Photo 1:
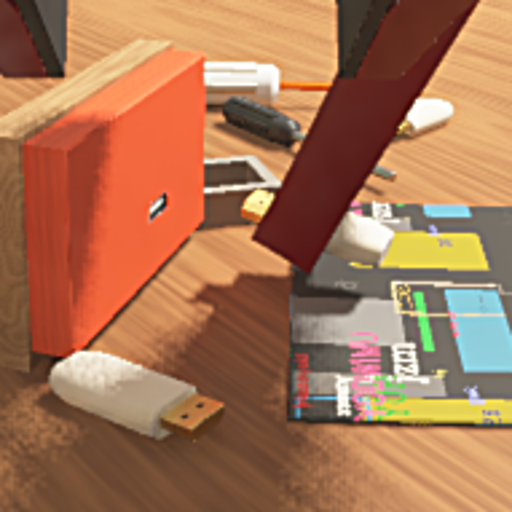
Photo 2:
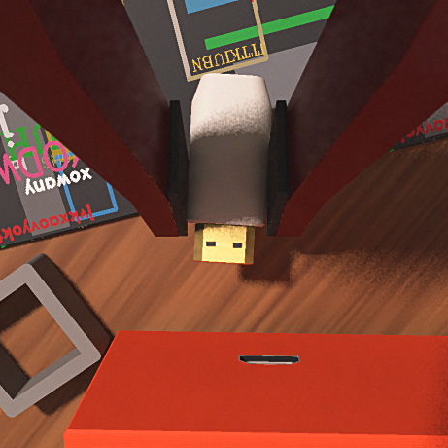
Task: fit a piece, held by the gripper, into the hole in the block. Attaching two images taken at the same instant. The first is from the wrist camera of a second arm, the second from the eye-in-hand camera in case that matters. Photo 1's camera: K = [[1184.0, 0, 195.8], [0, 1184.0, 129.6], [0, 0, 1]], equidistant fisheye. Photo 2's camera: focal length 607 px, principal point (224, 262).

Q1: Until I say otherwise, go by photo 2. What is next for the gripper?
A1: Swing the piece's back end 12 degrees nearer to the camera, pivoting on its tip. Shift the piece 1.2 cm to the right and 0.1 cm further from the camera. Then guide it straight in.
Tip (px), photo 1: (249, 201)
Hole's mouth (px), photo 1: (158, 206)
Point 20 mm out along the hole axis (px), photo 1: (223, 215)
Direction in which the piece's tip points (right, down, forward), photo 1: [-0.91, -0.31, 0.29]
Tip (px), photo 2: (223, 262)
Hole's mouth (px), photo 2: (269, 360)
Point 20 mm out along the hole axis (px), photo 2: (272, 281)
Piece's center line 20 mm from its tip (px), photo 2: (227, 177)
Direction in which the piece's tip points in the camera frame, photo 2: [-0.06, 1.00, 0.02]
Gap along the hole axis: 2.4 cm
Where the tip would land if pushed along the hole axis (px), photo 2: (221, 360)
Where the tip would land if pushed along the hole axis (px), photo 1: (172, 190)
